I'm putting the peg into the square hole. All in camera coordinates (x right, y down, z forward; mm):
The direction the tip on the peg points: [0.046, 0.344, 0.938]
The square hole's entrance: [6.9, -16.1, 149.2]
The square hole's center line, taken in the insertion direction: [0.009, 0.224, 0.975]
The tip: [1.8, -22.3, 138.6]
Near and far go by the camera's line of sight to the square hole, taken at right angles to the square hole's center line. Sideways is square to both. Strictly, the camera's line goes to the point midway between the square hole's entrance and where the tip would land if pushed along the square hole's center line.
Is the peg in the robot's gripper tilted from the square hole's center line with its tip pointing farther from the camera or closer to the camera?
Closer

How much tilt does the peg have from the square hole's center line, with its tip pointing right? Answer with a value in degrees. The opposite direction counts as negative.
2.5

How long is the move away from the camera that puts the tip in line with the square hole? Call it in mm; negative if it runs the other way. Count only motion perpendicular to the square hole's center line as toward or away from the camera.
-3

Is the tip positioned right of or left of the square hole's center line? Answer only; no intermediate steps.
Left
